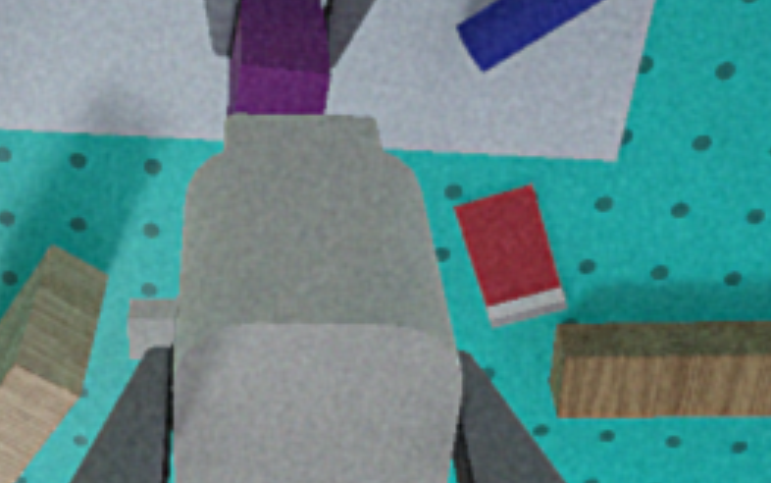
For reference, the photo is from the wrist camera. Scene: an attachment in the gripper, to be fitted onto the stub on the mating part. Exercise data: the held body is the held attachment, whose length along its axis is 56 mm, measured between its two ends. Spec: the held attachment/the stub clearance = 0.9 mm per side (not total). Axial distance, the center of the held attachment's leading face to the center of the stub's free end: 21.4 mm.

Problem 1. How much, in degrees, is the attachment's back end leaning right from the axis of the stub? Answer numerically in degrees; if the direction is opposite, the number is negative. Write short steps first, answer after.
Leading end at x=296, y=199
50 mm back along its center line: x=311, y=409
If it were straight, that would be at x=311, y=409
The difference has a component of 0.0 px right
At about 7.99 px/mm, that's 0.0 / 7.99 = 0.0 mm
Its back end leans asin(0.0 / 50) = 0° that way
Answer: 0
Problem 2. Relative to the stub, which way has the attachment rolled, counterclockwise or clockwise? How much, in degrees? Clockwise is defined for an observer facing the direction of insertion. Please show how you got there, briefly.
Across its leading end, its midline runs from x=222, y=198 to x=370, y=200
Matched to the stub, that would run from x=223, y=191 to x=369, y=206
So it's rolled about 6° counterclockwise
Answer: 6° counterclockwise
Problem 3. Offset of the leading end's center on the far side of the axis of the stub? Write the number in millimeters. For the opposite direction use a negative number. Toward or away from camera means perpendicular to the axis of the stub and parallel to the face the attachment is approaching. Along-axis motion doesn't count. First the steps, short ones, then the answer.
Leading end at x=296, y=199, stub at x=277, y=128
Gap along the axis ≈ 21.4 mm
Pushed straight on, it lands at x=292, y=132
Its miss has a component of 5.8 px to the far side
Scale that way ≈ 5.22 px/mm
Offset = 5.8 / 5.22 = 1.1 mm
Answer: 1.1
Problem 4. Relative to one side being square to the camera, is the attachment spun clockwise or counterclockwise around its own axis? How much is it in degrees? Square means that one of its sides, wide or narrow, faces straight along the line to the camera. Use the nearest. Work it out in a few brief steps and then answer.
Across its leading end, its midline runs from x=222, y=198 to x=370, y=200
Square to the camera, that would run from x=223, y=204 to x=370, y=193
So it's rolled about 6° clockwise
Answer: 6° clockwise
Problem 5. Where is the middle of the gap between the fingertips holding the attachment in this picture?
x=307, y=361
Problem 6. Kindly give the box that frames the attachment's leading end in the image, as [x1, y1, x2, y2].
[221, 112, 378, 277]
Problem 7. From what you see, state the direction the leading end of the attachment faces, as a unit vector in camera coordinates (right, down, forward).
[0.01, -0.61, 0.80]
